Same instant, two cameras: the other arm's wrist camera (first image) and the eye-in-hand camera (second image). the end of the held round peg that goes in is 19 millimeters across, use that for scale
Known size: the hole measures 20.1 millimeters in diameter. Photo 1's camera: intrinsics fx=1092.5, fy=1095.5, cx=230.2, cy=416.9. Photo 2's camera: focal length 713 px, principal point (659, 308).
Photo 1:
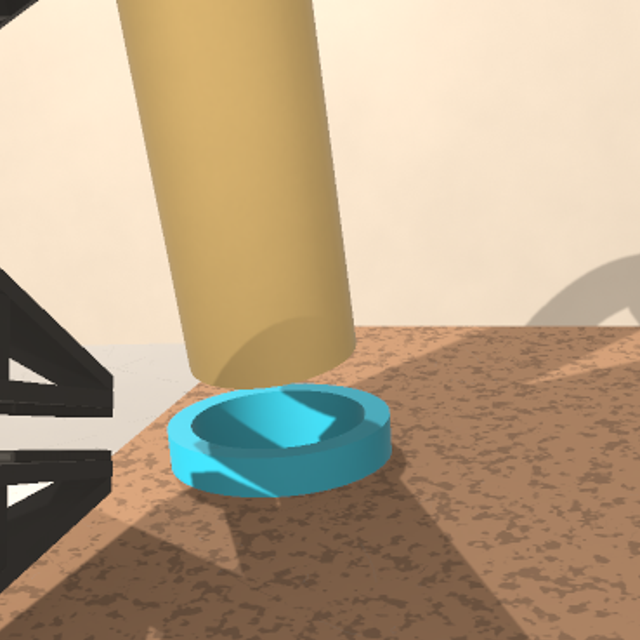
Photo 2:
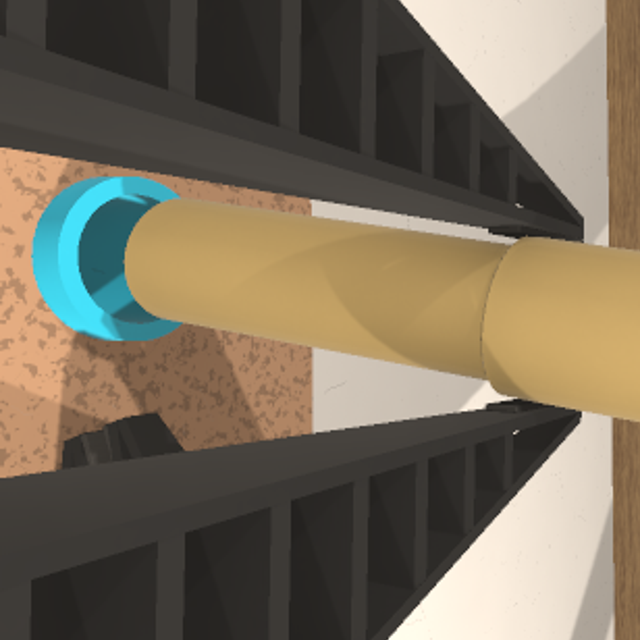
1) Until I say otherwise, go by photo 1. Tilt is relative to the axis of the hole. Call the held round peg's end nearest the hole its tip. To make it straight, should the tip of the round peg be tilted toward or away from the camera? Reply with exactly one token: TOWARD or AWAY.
TOWARD
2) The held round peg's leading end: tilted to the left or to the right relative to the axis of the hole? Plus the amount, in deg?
4° right
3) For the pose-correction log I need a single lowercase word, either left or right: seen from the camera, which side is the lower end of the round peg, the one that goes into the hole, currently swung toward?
right
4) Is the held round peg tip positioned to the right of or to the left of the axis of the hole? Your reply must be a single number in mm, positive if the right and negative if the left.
0
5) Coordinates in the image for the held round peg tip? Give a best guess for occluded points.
(272, 353)
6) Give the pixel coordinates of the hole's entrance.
(277, 417)
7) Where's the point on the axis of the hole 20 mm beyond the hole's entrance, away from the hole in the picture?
(263, 244)
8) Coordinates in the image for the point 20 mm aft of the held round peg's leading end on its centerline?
(243, 178)
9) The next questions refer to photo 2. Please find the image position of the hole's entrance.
(141, 259)
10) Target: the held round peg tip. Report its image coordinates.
(183, 259)
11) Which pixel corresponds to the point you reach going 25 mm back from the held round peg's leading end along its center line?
(322, 282)
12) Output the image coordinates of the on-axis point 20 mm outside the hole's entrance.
(253, 260)
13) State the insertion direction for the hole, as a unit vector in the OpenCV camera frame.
[-0.98, -0.02, 0.19]
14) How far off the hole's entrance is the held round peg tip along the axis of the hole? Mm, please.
8 mm
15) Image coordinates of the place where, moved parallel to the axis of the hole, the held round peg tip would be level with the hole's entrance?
(141, 259)
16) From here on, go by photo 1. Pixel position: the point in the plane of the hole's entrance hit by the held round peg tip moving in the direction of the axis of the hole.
(277, 417)
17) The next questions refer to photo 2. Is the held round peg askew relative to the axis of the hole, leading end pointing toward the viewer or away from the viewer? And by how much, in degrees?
2° away
